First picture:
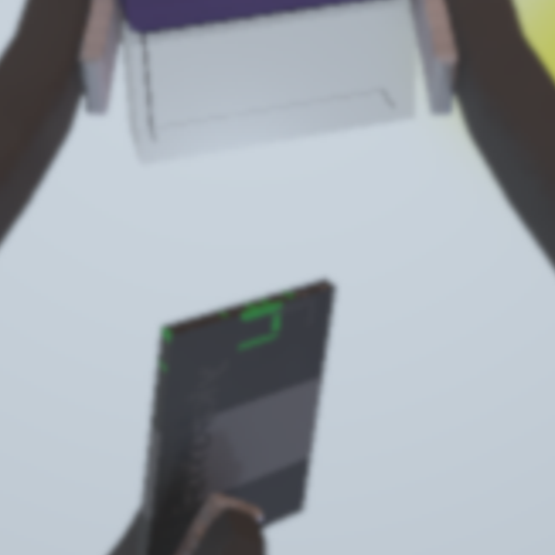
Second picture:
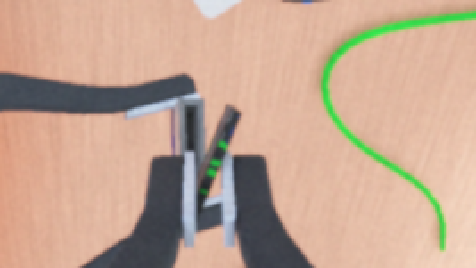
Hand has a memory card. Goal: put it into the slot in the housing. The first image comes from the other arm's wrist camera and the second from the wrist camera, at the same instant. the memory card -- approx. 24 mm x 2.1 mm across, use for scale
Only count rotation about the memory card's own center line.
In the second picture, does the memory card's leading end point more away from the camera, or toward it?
Away

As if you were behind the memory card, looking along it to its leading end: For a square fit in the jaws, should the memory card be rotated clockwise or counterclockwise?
Counterclockwise
